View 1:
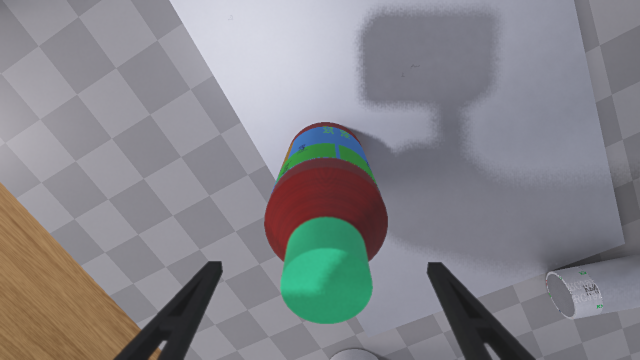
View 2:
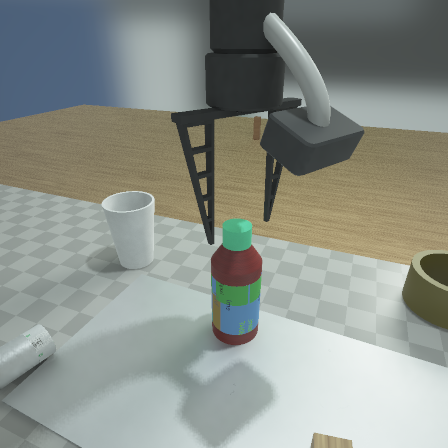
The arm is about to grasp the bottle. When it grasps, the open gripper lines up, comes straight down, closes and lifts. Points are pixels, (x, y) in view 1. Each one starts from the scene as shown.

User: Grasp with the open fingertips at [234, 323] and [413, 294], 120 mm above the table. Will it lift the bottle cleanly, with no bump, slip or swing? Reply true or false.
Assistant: false

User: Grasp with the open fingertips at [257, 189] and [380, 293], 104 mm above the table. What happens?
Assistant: It's held firmly, and lifts cleanly.

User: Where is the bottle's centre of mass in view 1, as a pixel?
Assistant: [325, 192]
